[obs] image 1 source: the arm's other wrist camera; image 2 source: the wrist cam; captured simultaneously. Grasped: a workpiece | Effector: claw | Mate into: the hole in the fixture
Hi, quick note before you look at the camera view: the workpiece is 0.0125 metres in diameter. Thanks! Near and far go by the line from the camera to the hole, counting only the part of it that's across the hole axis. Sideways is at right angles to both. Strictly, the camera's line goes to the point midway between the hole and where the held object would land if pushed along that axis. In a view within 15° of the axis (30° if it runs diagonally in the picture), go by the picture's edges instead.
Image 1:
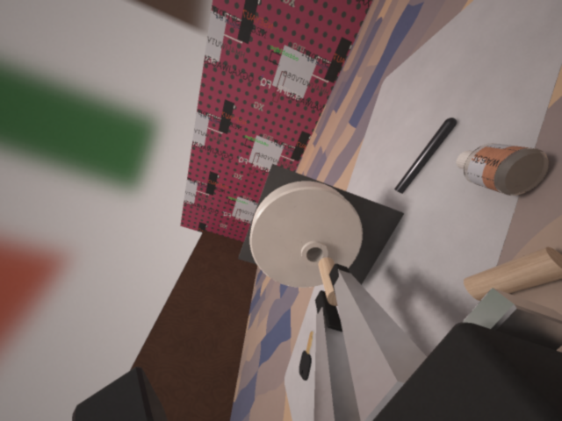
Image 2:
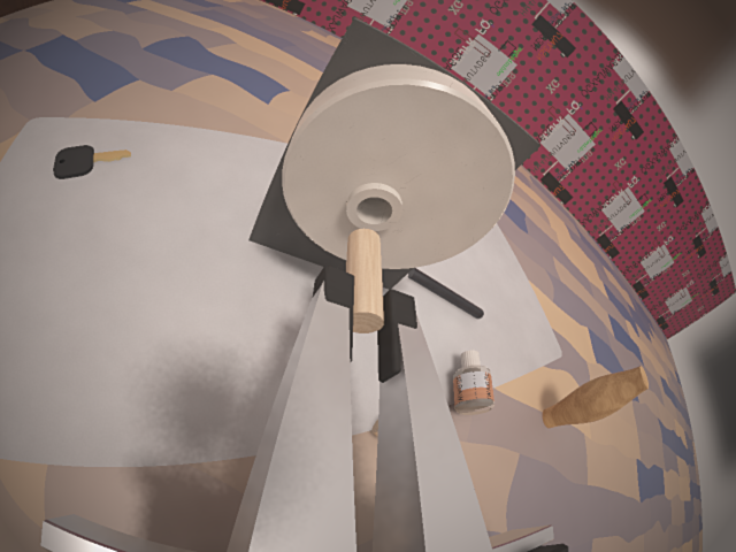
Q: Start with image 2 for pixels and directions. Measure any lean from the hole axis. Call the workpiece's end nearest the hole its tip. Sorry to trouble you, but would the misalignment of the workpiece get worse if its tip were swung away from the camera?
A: Yes
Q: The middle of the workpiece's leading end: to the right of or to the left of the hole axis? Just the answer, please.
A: Left
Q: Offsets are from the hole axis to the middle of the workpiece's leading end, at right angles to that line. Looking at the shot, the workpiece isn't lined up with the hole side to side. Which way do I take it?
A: Right
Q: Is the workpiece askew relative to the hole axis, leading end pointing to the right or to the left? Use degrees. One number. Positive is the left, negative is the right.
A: +1
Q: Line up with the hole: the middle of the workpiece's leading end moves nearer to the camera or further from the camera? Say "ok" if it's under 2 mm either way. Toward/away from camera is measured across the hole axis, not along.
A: Nearer
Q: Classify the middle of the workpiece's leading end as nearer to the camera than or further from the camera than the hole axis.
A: Further
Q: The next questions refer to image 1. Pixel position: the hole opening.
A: [314, 254]
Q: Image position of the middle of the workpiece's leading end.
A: [326, 264]
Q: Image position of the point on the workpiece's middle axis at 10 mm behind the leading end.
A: [328, 271]
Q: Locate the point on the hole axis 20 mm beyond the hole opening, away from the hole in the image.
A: [319, 269]
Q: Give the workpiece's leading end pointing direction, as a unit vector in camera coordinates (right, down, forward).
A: [0.01, -0.35, 0.94]
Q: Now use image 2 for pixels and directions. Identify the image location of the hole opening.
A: [374, 211]
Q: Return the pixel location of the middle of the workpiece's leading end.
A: [363, 240]
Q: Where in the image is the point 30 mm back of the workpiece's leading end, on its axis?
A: [363, 304]
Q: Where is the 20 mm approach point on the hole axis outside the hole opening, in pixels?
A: [374, 248]
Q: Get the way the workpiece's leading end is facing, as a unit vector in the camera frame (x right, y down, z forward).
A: [0.00, -0.76, 0.65]
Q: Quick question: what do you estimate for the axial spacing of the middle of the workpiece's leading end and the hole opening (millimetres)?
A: 9 mm
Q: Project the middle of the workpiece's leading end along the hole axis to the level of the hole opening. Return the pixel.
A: [364, 224]
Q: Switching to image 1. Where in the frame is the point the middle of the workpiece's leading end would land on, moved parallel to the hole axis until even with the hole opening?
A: [323, 257]
